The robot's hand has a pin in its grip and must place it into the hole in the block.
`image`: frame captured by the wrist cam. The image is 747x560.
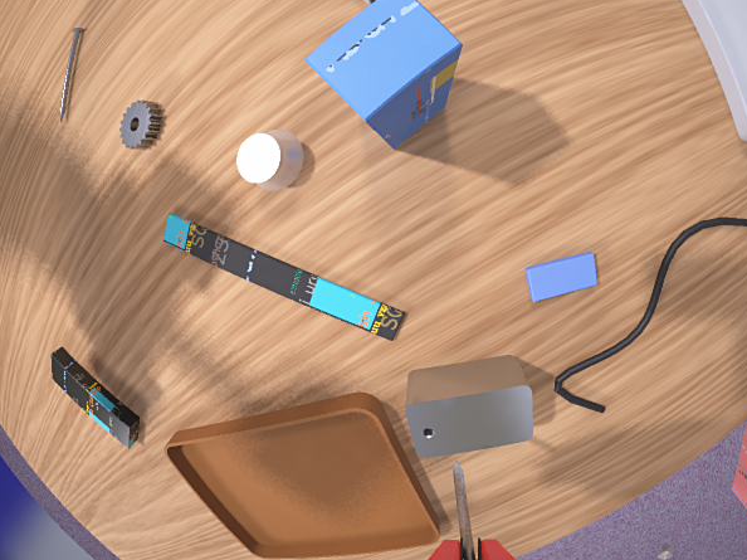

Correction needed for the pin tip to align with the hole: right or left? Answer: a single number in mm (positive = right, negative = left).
-12.1

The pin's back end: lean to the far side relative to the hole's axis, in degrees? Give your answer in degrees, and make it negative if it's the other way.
+3.3

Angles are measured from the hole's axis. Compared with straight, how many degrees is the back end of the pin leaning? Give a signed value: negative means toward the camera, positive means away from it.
+3.3°

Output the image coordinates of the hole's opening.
(428, 432)

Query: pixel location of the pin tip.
(456, 460)

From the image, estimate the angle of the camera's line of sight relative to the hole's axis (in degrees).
39.8 deg

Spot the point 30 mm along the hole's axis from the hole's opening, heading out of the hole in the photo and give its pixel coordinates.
(429, 477)

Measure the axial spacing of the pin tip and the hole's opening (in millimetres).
20.5 mm

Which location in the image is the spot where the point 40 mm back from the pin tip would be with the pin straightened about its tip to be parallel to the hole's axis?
(466, 533)

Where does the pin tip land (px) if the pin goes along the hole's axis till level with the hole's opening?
(453, 432)
